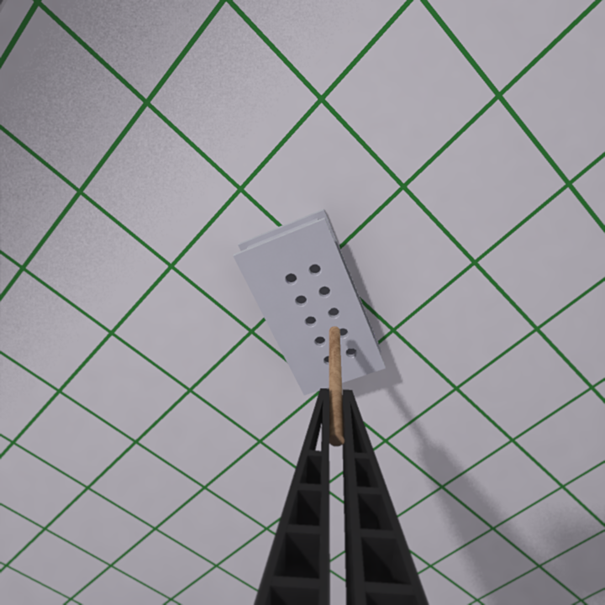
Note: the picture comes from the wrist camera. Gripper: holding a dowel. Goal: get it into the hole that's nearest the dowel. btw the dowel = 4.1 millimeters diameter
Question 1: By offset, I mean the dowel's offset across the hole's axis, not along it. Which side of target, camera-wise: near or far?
Far.
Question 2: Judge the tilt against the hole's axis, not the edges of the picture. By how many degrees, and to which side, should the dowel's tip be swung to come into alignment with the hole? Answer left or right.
2 degrees, left
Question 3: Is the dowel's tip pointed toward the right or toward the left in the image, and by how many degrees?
Toward the right, 2°
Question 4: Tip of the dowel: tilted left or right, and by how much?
Right by 2°
